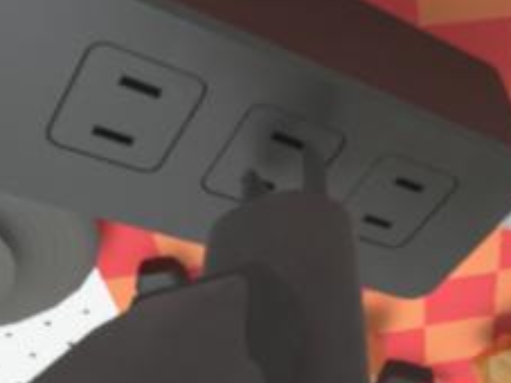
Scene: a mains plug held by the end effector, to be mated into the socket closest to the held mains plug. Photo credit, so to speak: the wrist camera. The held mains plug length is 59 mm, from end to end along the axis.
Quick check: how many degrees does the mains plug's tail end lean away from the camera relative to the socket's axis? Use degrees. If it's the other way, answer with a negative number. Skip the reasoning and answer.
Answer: -3
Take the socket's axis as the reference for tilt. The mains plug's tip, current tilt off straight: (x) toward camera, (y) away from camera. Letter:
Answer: y
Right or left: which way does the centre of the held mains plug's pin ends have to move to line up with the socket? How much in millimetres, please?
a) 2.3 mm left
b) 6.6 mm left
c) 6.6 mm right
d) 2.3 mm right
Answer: a
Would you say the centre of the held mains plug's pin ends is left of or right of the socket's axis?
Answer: right
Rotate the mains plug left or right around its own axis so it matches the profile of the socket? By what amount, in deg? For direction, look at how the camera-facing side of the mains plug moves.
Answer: left, 32°
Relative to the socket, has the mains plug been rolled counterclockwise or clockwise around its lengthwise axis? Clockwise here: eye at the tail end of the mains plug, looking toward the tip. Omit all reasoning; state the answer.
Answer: clockwise
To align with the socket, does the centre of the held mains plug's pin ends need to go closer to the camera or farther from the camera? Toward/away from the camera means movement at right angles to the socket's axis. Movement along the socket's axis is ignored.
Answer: farther
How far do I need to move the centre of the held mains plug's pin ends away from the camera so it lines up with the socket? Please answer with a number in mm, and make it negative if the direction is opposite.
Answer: 2.0
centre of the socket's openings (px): [273, 162]
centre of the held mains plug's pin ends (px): [285, 164]
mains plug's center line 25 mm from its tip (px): [282, 266]
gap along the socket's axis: 2.8 mm
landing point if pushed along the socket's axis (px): [285, 154]
